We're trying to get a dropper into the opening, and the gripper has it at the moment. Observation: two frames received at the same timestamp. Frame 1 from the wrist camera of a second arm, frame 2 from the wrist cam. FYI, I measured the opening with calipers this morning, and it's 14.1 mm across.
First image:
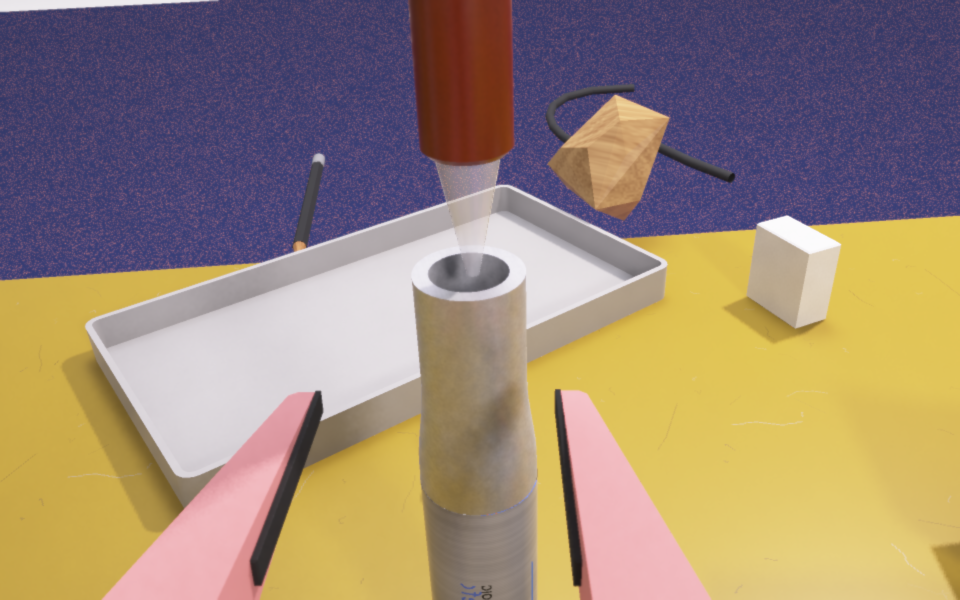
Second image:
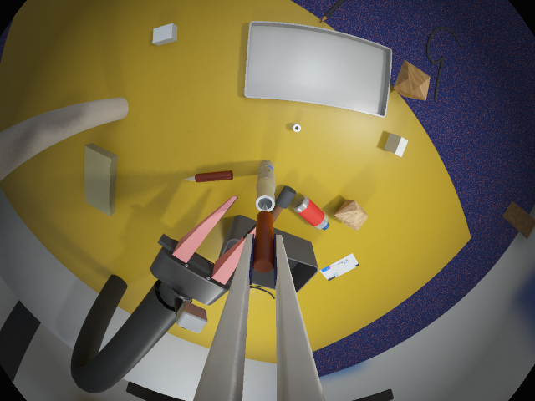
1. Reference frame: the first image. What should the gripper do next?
It's lined up and straight, so slide it straight in.
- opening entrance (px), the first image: (468, 271)
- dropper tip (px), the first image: (473, 273)
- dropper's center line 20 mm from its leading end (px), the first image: (467, 162)
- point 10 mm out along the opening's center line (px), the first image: (466, 218)
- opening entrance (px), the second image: (265, 204)
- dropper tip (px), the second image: (265, 205)
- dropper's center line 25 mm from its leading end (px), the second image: (264, 218)
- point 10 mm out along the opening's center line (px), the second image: (265, 209)
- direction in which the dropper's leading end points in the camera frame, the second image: [0.01, -0.47, 0.88]
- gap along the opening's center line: 0.2 mm
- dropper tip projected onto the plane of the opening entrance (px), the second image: (265, 205)
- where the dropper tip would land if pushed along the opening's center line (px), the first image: (473, 274)
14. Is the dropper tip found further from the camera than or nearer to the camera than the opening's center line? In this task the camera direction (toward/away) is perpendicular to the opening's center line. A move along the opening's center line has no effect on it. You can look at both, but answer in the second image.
further
